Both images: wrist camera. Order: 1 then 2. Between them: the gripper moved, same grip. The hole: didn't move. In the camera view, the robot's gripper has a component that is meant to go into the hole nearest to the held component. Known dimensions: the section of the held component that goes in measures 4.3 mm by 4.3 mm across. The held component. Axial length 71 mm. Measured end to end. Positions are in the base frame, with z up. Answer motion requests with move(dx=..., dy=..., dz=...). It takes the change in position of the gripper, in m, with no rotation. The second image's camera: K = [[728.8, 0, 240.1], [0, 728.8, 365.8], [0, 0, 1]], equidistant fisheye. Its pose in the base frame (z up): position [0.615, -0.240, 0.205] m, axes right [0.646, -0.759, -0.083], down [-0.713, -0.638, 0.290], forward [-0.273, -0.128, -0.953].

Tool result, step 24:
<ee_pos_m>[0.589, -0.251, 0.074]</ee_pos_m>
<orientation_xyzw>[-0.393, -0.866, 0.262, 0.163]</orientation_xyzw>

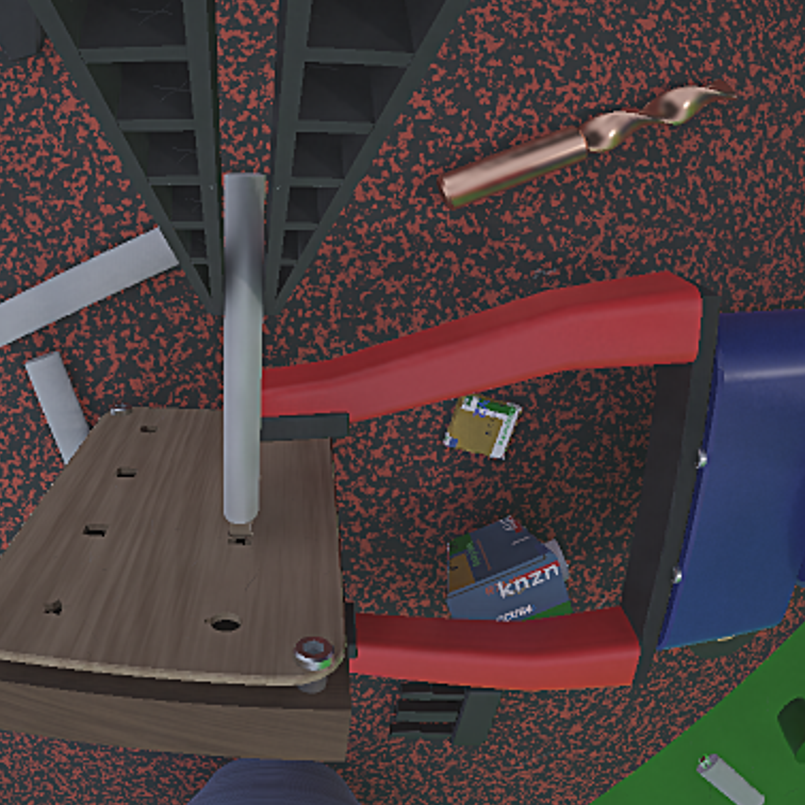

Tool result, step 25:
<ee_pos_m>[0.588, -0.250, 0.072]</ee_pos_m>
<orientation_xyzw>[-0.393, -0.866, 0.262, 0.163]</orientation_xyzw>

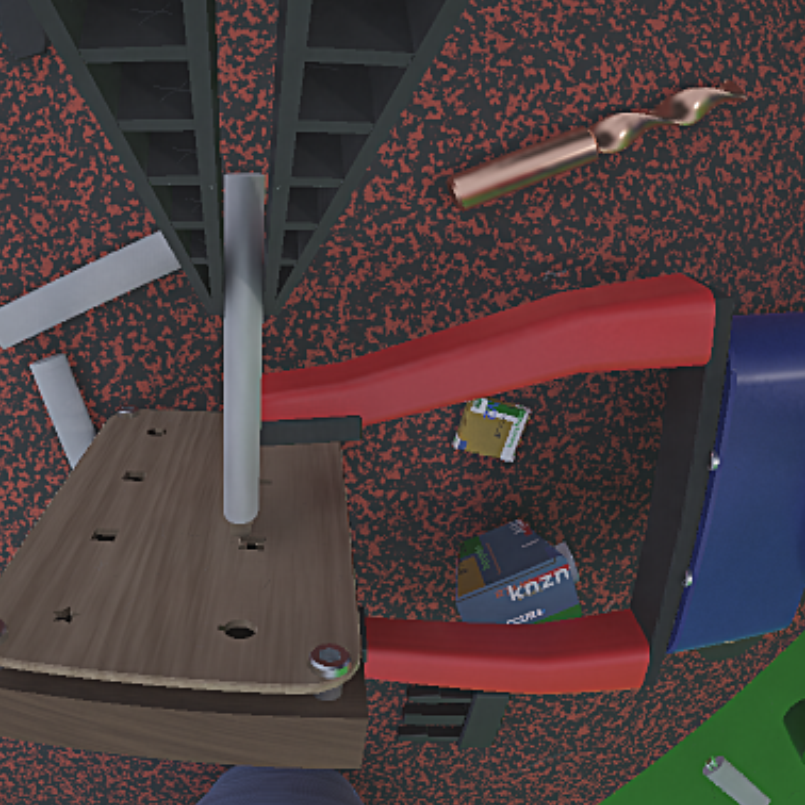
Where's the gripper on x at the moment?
0.588
